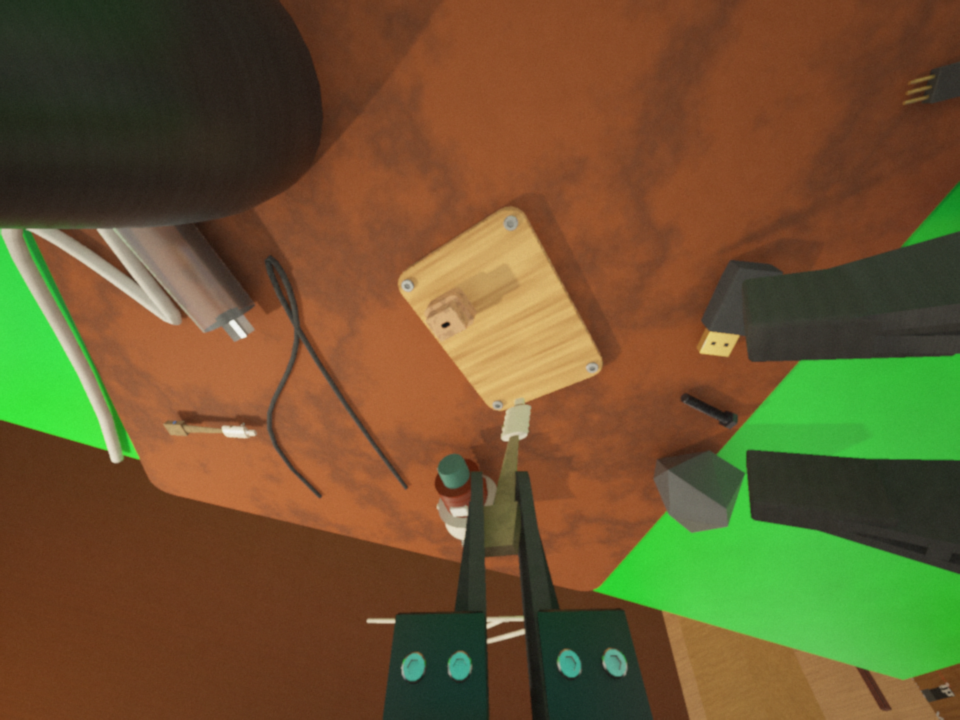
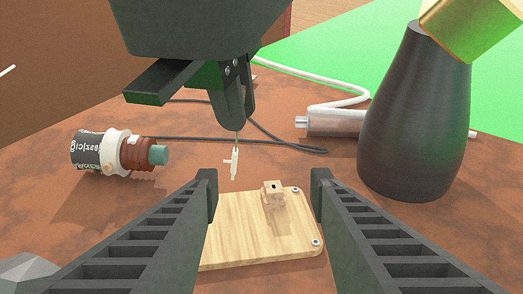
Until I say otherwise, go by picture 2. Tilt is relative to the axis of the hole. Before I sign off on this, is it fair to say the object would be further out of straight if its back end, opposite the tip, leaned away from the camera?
Yes
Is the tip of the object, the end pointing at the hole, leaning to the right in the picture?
No
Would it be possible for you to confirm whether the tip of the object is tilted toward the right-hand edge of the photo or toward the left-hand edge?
It is tilted toward the left-hand edge.
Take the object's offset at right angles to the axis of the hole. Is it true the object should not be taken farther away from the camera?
No
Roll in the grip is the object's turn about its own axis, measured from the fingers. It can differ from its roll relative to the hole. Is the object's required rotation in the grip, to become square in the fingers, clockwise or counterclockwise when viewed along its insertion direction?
Clockwise
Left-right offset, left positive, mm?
26 mm
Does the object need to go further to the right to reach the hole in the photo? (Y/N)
Y
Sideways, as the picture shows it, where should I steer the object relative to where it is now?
Further right
